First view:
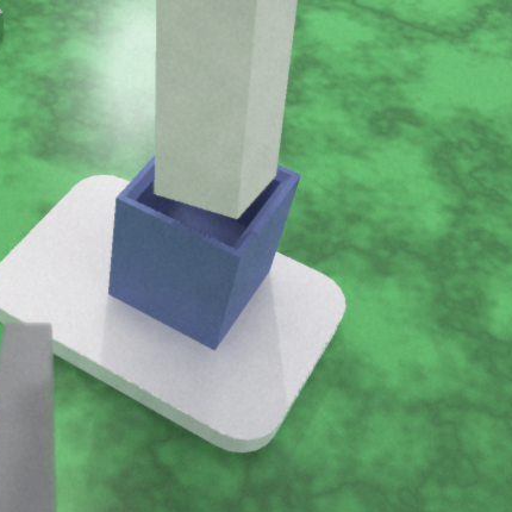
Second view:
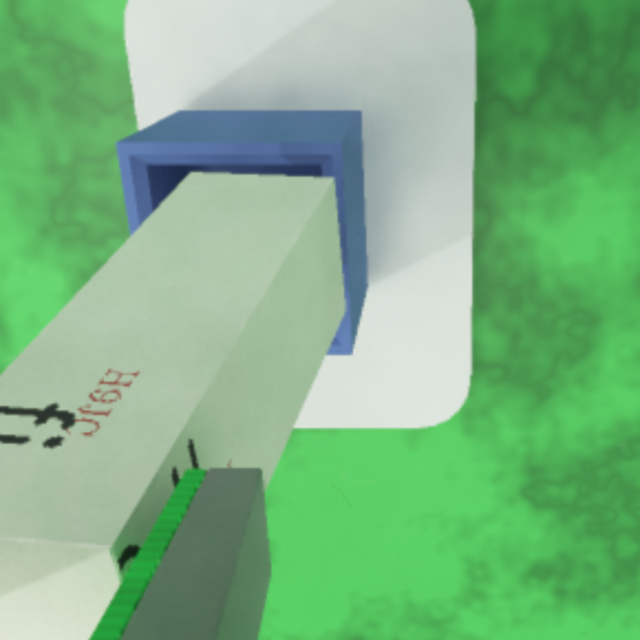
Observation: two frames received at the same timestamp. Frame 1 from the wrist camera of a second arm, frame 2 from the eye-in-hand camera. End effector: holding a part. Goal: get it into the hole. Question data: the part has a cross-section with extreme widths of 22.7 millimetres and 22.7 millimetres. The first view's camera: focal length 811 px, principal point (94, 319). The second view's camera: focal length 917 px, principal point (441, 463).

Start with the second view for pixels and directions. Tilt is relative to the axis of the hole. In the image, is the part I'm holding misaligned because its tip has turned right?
Yes
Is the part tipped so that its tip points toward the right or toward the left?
Its tip points toward the right.
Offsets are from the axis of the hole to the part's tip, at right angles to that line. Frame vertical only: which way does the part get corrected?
Toward the bottom
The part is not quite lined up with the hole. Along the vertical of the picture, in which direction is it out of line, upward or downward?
Upward
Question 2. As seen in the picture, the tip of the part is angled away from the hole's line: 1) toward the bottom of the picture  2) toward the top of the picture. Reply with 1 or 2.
2
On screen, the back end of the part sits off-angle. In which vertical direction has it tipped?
Down
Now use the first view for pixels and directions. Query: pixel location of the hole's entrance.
(210, 185)
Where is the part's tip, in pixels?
(215, 185)
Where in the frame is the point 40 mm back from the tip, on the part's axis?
(226, 28)
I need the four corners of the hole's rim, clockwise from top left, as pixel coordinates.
(189, 135), (282, 176), (233, 242), (135, 195)
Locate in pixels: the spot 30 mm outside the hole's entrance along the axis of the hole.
(229, 93)
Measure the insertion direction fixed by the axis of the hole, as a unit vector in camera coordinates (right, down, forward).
[-0.04, 0.60, 0.80]
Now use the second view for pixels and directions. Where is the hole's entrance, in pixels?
(240, 254)
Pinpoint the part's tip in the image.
(271, 243)
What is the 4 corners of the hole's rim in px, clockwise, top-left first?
(142, 166), (319, 166), (330, 335), (167, 335)
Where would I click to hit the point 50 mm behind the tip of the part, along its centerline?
(154, 424)
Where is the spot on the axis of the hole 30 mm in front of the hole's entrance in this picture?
(199, 311)
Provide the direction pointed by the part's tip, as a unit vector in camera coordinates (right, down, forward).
[0.14, -0.62, 0.78]
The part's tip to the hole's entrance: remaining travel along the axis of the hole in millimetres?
7.9 mm
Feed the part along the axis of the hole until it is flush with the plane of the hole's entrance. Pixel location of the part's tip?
(279, 231)
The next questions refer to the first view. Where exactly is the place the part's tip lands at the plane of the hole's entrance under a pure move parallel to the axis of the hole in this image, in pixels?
(211, 207)
